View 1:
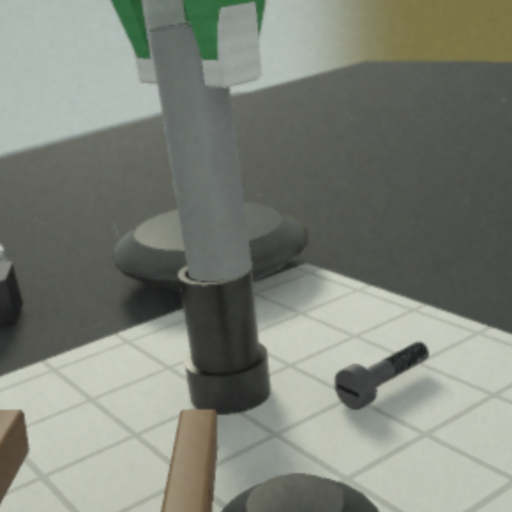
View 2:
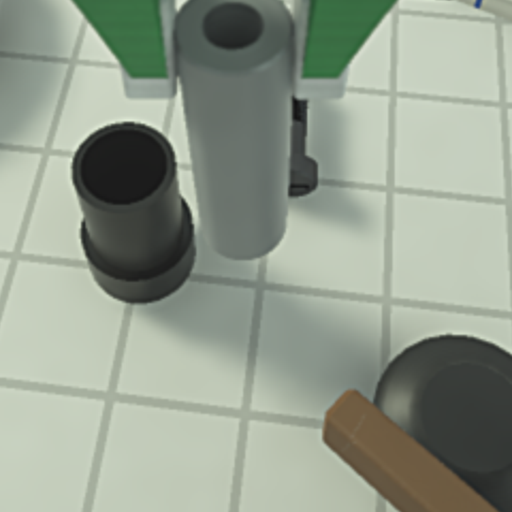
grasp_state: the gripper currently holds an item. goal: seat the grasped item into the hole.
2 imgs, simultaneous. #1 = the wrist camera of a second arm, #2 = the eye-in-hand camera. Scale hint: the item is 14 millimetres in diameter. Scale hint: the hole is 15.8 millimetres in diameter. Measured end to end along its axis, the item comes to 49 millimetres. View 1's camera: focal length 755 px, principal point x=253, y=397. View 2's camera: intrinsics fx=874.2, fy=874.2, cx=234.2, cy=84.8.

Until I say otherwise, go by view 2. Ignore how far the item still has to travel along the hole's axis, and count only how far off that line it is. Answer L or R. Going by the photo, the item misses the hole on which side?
R
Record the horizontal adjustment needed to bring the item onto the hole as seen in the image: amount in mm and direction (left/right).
19.0 mm left
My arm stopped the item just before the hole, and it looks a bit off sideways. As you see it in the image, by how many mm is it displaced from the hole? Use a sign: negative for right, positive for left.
-19.0 mm
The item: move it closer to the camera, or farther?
Farther
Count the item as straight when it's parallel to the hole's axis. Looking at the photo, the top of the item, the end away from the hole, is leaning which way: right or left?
left
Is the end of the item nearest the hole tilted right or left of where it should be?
right
